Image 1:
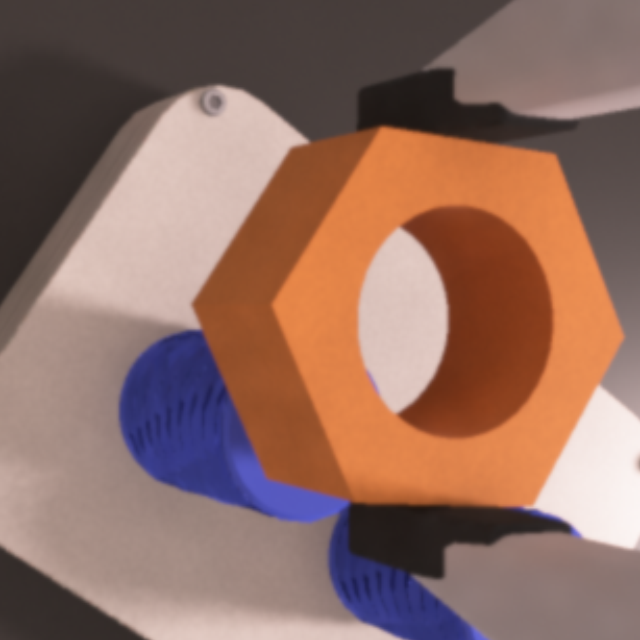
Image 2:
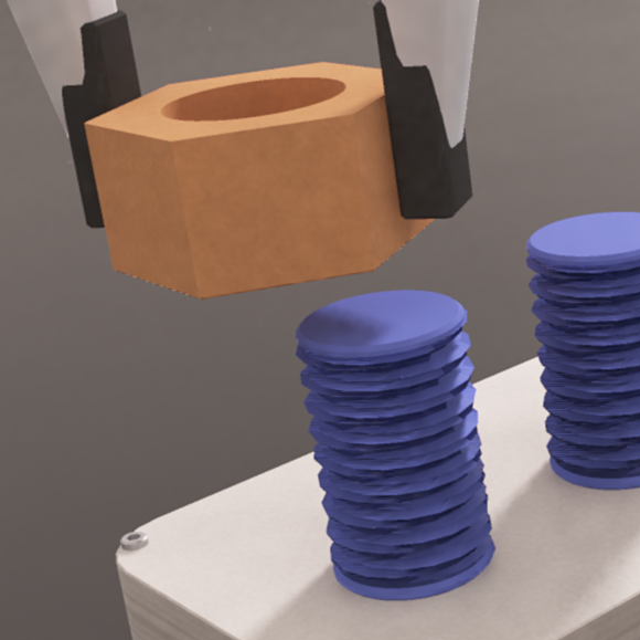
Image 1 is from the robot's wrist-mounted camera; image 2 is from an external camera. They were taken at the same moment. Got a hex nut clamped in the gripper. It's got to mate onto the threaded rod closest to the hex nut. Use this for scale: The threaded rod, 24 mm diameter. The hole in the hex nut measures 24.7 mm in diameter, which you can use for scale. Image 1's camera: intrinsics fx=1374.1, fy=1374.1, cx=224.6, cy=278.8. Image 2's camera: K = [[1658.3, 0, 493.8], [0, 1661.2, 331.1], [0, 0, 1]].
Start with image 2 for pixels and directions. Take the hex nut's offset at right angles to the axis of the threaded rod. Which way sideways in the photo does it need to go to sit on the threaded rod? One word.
right
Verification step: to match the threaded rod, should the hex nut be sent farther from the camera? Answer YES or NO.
NO
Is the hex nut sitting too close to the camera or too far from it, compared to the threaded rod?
Too far
